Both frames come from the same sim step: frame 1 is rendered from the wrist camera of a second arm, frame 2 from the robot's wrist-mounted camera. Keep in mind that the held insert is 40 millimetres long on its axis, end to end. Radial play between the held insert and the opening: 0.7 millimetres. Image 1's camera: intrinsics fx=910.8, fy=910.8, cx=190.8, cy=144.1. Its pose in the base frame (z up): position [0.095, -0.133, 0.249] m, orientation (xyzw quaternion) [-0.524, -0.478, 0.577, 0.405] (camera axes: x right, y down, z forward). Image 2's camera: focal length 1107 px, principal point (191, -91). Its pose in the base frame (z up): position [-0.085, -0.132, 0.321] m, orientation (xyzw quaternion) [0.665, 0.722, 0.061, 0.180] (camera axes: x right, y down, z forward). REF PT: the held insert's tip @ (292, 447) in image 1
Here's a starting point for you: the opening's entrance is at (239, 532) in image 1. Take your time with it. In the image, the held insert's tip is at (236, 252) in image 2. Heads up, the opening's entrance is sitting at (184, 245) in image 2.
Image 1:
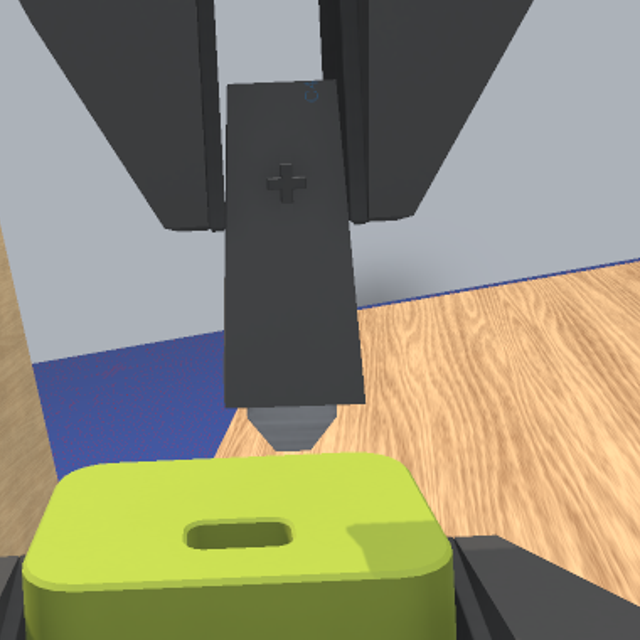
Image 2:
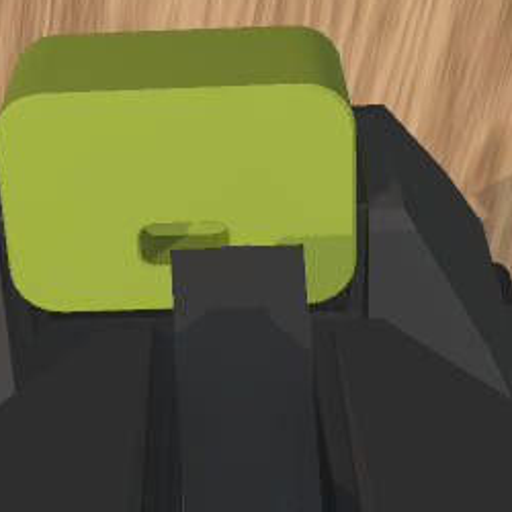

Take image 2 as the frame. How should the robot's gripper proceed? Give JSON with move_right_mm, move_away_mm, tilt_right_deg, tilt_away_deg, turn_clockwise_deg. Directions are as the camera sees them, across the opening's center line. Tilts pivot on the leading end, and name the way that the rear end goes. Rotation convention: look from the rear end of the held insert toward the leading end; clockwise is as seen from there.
{"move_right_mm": -6.2, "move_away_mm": 4.4, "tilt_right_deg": -1, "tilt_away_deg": 0, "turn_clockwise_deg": 0}
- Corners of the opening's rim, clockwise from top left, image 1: (187, 522), (289, 517), (294, 543), (185, 548)
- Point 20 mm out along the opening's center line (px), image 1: (228, 343)
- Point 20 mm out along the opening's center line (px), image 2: (181, 363)
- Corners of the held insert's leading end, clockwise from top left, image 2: (218, 246), (253, 244), (253, 259), (219, 260)
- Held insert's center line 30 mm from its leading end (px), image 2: (249, 461)
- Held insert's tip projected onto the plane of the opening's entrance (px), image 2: (234, 215)
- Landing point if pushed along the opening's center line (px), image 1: (296, 512)
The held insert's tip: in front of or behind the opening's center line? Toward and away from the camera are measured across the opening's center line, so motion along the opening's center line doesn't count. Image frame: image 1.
Behind
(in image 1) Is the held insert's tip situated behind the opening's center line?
Yes
